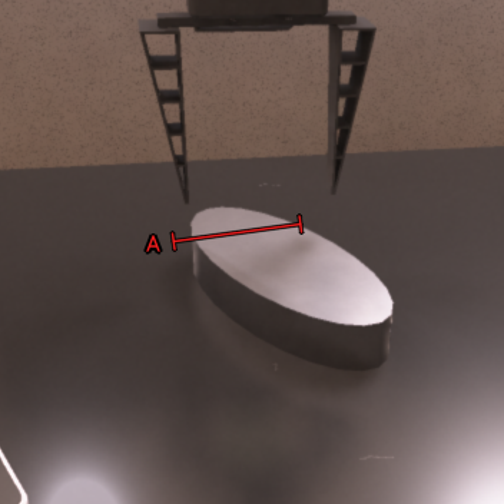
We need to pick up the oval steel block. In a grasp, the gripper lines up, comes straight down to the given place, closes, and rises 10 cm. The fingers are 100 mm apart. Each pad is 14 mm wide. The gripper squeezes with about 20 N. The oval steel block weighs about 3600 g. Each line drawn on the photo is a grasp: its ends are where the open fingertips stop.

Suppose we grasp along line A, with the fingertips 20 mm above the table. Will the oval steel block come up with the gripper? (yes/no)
no
